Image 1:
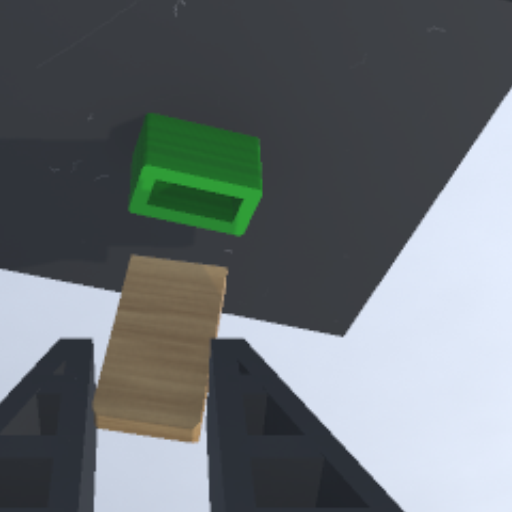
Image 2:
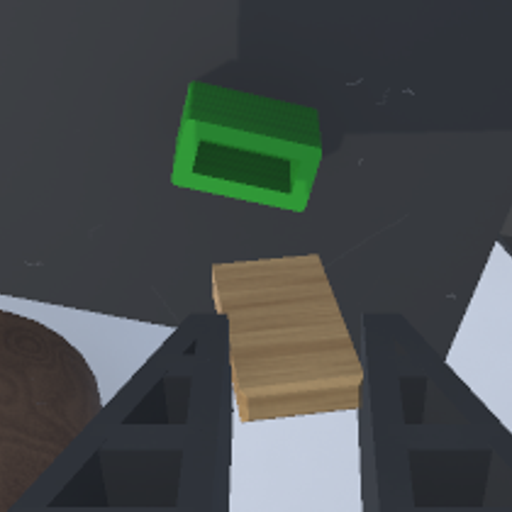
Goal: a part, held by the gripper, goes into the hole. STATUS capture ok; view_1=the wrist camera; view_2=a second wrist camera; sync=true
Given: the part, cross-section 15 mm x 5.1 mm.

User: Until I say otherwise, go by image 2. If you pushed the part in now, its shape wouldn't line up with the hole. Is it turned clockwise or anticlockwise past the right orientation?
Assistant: It's turned anticlockwise past it.

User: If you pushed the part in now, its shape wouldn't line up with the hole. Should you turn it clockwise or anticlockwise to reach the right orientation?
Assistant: Turn it clockwise.

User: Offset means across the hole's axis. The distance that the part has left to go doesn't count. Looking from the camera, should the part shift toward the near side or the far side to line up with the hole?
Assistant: Near side

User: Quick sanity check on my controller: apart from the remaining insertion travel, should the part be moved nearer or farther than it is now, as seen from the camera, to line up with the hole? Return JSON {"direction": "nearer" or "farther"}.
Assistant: {"direction": "nearer"}

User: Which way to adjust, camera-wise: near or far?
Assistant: Near.

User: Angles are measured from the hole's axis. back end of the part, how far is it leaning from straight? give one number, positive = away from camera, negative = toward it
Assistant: -2°

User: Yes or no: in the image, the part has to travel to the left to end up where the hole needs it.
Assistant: Yes

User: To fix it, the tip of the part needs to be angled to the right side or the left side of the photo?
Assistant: It needs to be angled to the right side.

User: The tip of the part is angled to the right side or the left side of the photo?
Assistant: It is angled to the left side.

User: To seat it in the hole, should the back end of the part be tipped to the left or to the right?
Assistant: left
